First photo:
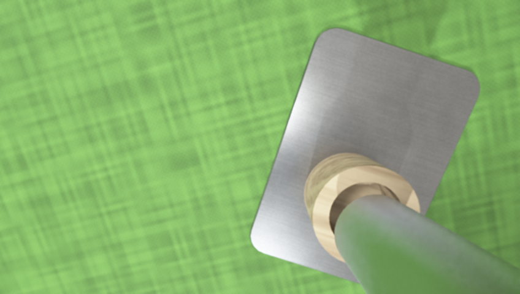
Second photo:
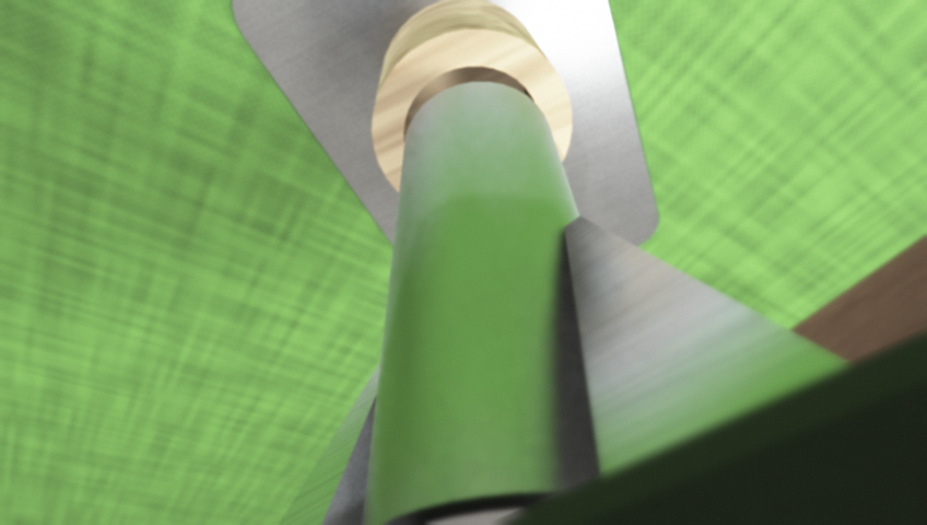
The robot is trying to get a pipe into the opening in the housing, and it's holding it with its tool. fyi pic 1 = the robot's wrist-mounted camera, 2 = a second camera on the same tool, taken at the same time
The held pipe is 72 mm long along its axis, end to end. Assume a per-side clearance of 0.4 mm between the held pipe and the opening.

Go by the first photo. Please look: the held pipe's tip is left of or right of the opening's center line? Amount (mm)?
1.2 mm left

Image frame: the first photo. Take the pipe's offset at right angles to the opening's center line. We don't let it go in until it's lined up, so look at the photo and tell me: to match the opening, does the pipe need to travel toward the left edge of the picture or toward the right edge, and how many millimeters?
Toward the right edge, 1.2 mm

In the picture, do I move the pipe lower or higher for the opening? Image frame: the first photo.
Move it higher in the picture.

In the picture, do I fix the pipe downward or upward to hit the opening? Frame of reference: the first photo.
Fix it upward in the picture.

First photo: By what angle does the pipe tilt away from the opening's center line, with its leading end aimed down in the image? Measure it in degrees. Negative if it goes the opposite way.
2

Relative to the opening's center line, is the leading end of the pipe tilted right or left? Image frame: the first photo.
left

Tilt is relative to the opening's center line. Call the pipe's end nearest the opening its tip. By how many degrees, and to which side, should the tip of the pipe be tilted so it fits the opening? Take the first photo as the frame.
5° to the right
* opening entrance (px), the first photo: (365, 217)
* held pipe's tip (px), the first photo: (373, 232)
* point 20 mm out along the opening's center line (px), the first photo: (385, 240)
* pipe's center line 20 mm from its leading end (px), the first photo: (403, 260)
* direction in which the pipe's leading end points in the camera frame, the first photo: [-0.05, -0.11, 0.99]
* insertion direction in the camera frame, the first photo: [0.04, -0.15, 0.99]
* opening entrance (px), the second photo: (472, 137)
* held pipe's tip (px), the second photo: (478, 154)
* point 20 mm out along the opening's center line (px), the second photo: (481, 181)
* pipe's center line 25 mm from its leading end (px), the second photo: (486, 235)
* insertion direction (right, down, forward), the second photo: [-0.07, -0.63, 0.78]
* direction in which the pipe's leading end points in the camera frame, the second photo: [-0.03, -0.70, 0.72]
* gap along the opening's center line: 12.0 mm
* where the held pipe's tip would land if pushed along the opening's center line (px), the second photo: (473, 129)
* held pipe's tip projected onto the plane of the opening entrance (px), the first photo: (362, 219)

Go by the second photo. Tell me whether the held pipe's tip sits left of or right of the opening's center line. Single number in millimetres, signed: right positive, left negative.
0.5
